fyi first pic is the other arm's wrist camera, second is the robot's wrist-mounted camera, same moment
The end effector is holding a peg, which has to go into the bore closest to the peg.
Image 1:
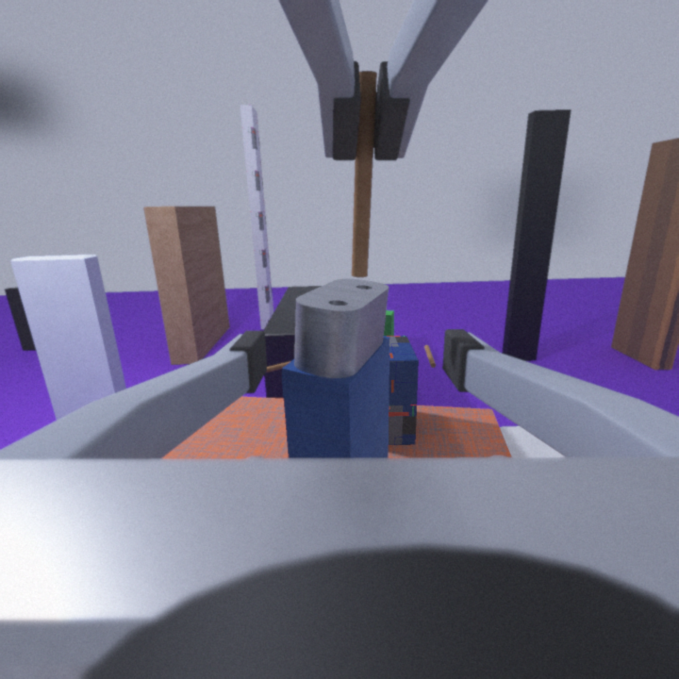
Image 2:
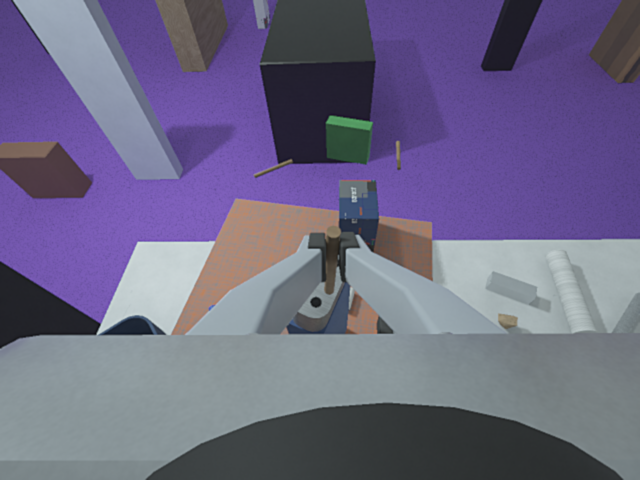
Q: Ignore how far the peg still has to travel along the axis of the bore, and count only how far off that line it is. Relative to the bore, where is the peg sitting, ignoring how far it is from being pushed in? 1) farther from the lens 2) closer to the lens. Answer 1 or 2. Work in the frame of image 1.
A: 1
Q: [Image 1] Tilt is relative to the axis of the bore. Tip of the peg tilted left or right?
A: Right
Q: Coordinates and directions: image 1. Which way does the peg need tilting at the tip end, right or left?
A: Left
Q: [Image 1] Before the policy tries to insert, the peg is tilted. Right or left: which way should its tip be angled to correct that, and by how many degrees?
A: Left, 3 degrees
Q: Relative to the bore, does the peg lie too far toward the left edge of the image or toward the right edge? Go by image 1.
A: It lies too far toward the right edge.
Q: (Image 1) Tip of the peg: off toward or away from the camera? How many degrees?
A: Away, 2°
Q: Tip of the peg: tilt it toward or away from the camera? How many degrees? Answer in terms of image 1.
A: Toward, 2°
